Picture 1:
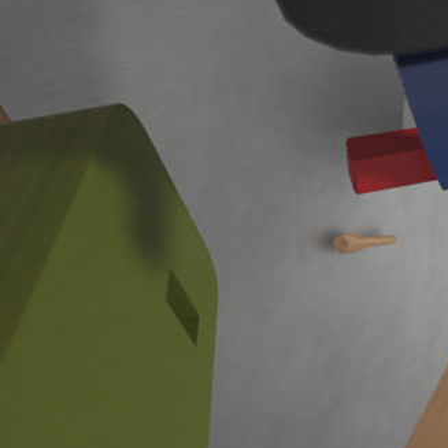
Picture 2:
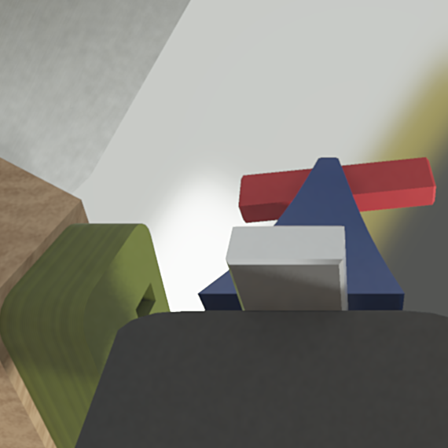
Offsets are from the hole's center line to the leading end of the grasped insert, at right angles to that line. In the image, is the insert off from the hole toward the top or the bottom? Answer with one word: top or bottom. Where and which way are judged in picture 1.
top
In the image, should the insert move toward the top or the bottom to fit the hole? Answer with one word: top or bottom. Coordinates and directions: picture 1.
bottom
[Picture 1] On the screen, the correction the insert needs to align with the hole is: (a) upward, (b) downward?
(b) downward
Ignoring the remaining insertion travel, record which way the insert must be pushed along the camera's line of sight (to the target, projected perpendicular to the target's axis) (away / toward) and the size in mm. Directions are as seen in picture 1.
Toward, 32.1 mm
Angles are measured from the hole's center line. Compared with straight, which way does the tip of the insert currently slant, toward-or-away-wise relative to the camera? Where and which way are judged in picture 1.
Toward the camera
